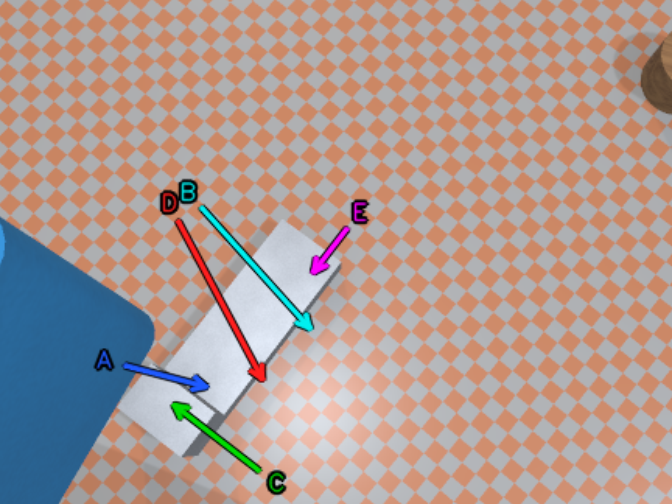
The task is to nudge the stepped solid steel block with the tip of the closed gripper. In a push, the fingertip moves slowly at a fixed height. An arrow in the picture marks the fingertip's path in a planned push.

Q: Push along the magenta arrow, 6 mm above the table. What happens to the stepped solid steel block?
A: It slides along with almost no turn.
